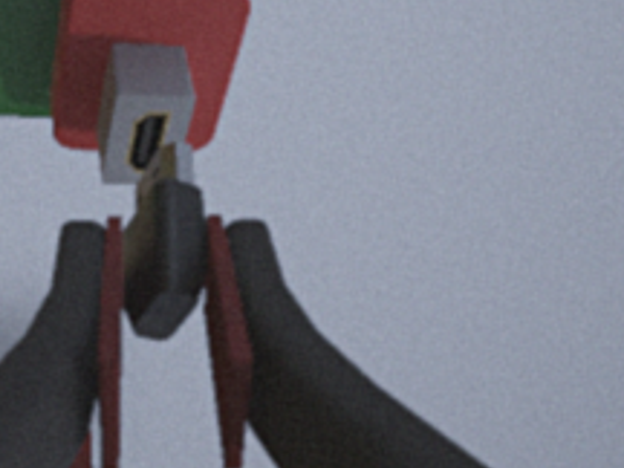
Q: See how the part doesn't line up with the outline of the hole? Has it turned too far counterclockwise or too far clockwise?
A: clockwise
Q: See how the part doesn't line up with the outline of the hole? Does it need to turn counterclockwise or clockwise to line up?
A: counterclockwise
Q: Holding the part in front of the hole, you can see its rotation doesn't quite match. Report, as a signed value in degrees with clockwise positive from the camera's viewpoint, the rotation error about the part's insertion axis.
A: +15 degrees
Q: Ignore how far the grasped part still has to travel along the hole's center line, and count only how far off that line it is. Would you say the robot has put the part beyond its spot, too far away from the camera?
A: No
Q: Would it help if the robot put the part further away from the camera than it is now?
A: Yes
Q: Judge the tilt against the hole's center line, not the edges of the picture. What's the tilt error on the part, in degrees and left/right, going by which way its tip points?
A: 5° right
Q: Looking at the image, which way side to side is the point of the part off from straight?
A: Right
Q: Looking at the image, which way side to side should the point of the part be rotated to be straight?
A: Left
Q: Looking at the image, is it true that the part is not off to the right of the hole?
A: No
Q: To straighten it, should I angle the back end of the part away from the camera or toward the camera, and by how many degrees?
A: Away from the camera, 4 degrees
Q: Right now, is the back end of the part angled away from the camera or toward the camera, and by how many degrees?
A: Toward the camera, 4 degrees
